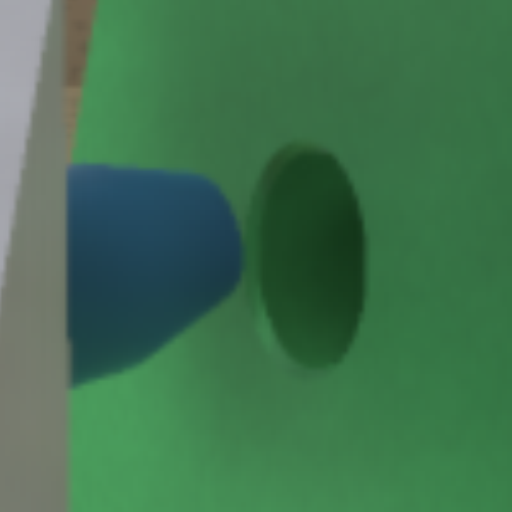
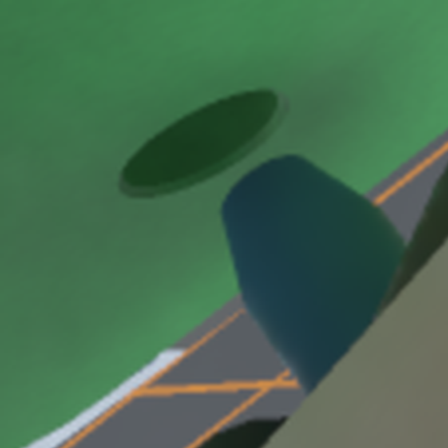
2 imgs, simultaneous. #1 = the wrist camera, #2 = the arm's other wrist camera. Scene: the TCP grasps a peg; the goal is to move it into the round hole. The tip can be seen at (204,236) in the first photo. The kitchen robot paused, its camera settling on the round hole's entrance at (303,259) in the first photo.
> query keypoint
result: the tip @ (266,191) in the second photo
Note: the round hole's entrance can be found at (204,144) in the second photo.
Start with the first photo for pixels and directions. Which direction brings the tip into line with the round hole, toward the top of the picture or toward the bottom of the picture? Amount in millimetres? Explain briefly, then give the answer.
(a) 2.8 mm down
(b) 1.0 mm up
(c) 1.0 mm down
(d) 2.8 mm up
Tip at (204,236), round hole at (303,259)
Gap along the axis ≈ 2.9 mm
Pushed straight in, it lands at (265,235)
Its miss has a component of 25.1 px toward the top of the picture
Scale that way ≈ 24.92 px/mm
Offset = 25.1 / 24.92 = 1.0 mm
Answer: c

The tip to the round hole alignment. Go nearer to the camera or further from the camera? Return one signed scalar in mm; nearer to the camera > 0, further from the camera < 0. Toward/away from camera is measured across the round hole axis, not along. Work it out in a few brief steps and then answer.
The first photo: tip at (204,236), round hole at (303,259)
The second photo: tip at (266,191), round hole at (204,144)
Let g be the gap along the axis, d the offset away from the first photo's camera, and s the offset downward in the first photo
s ≈ -1.0 mm
In the first photo it looks 4.0 mm out along the axis: 0.85 g + 0.52 d = 4.0
In the second photo it looks 1.6 mm across the axis (right is positive): 0.75 d + 0.66 s = 1.6
Solving: g = 2.9 mm, d = 3.0 mm
Answer: 3.0

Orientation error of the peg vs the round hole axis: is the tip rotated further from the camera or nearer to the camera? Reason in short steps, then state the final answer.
If it were straight, the peg would be seen about 60° from end-on
It's seen about 57° from end-on
Its tail end leans 60 - 57 = 3° nearer to the camera, so its tip points further from the camera
Answer: further

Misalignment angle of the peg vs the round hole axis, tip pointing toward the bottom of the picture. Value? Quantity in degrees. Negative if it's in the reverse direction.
-12
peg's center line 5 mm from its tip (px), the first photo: (103,266)
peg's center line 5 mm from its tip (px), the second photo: (315,260)
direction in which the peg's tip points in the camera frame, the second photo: [-0.60, -0.64, 0.48]
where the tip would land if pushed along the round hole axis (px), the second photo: (240,146)

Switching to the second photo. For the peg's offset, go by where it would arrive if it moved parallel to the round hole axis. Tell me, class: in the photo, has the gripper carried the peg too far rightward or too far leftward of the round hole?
It has carried it too far rightward.

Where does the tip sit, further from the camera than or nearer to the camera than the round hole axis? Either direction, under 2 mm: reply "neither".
further

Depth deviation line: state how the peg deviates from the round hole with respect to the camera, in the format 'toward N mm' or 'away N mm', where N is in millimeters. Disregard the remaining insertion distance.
away 2.7 mm
